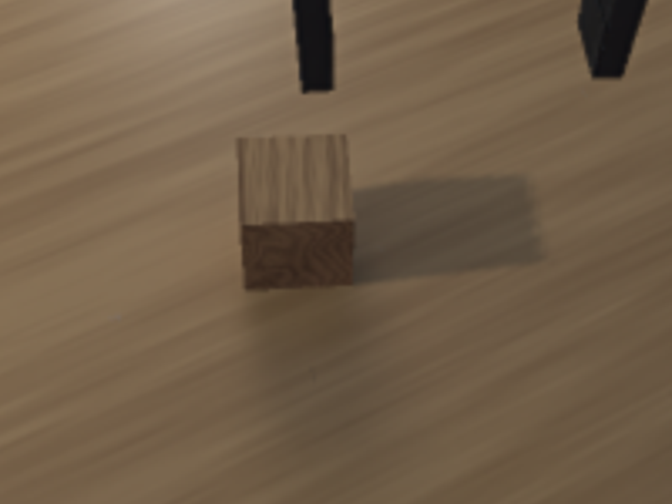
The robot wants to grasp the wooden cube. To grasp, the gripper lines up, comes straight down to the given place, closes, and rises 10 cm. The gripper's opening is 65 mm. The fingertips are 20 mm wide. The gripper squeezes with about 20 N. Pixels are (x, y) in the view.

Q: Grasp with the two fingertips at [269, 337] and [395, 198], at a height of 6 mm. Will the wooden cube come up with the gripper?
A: No.
